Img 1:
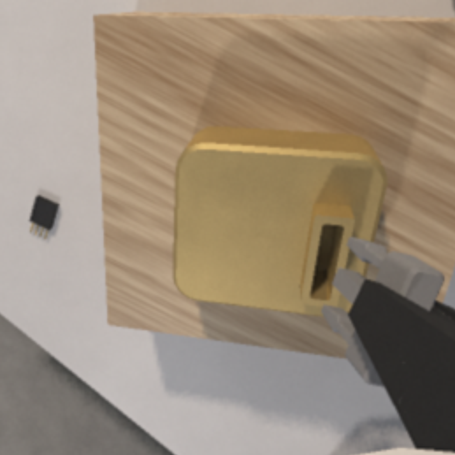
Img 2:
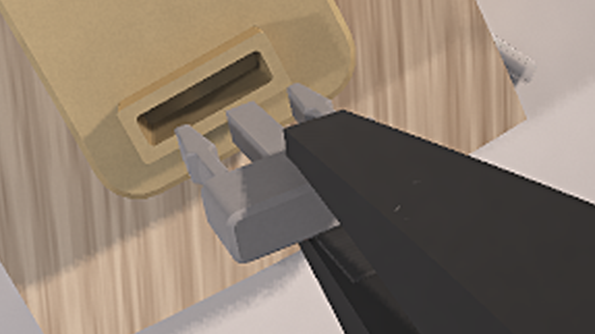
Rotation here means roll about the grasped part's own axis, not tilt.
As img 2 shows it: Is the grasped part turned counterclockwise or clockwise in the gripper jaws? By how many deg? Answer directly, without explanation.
4 degrees counterclockwise

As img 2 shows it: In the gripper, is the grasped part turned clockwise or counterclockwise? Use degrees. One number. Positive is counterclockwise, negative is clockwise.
4

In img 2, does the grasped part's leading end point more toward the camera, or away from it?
Away
